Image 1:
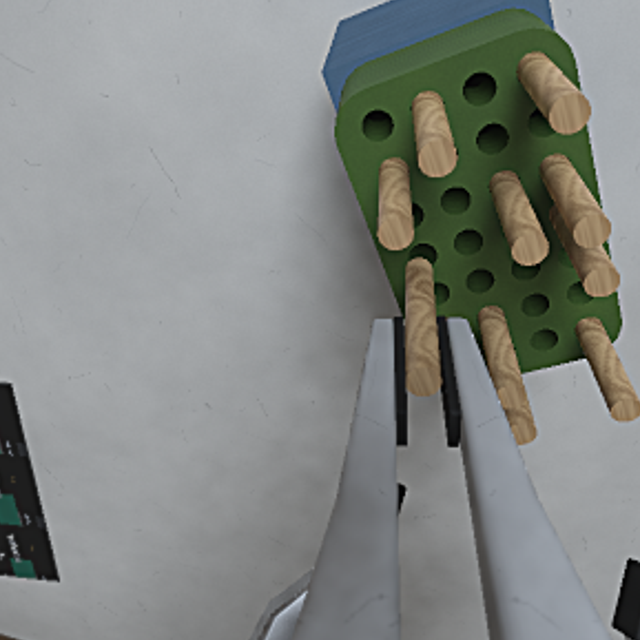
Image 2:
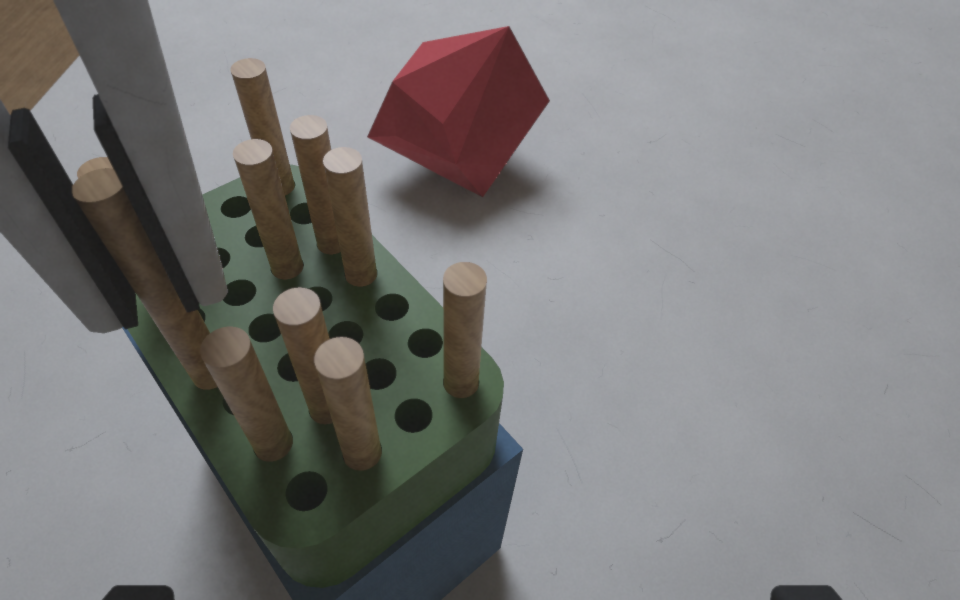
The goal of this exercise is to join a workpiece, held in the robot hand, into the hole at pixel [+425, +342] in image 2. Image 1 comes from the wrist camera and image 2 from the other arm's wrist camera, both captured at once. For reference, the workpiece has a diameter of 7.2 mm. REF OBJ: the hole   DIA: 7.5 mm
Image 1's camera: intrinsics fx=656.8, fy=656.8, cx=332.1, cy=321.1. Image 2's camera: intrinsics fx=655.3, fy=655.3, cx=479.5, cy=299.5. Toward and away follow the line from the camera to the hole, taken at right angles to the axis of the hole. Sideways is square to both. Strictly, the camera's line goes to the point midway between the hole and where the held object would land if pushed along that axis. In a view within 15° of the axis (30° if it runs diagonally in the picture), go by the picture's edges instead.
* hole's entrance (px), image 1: (581, 293)
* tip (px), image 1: (418, 270)
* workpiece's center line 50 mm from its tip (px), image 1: (423, 381)
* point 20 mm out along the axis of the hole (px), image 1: (601, 335)
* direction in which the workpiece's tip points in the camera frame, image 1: [0.09, -0.51, 0.85]
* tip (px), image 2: (211, 374)
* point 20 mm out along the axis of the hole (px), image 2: (422, 285)
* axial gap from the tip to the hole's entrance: 0.000 m
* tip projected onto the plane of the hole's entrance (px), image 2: (211, 375)
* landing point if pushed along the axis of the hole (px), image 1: (418, 269)
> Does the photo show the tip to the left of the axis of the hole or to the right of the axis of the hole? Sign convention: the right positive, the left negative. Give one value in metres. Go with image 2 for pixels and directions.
-0.043
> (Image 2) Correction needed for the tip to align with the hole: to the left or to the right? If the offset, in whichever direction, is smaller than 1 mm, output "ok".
right
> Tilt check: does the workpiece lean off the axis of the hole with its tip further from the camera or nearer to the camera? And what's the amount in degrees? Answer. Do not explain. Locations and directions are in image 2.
nearer, 3°
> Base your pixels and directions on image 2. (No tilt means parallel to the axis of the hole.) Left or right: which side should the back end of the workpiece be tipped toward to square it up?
Right
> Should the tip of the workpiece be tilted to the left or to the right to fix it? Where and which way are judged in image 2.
The tip should be tilted to the left.
